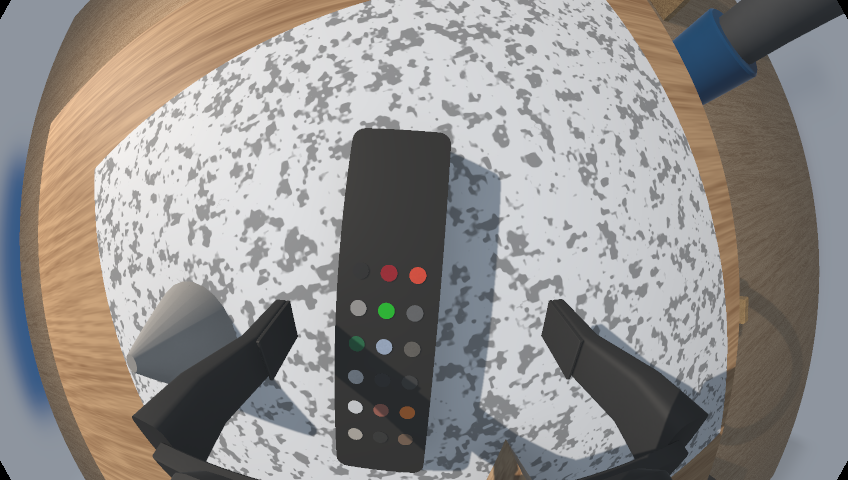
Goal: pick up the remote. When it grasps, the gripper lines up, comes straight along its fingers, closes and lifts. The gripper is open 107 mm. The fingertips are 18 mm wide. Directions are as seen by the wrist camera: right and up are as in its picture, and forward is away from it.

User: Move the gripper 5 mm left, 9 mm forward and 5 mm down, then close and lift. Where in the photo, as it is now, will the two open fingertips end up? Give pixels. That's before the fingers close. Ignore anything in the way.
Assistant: (292, 323) and (525, 324)

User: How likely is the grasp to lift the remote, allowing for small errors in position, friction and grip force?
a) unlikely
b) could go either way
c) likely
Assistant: c

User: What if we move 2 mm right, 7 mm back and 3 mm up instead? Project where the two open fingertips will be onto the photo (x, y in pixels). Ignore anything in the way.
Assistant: (291, 317) and (556, 315)

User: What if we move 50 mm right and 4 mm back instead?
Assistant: (409, 327) and (637, 310)

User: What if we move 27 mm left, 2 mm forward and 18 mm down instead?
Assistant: (250, 348) and (481, 359)

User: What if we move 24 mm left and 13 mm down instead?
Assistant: (251, 341) and (489, 350)

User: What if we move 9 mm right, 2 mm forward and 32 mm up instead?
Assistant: (311, 244) and (563, 244)

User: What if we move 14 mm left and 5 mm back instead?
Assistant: (260, 318) and (516, 323)

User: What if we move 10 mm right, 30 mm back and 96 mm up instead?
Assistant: (297, 63) and (588, 73)
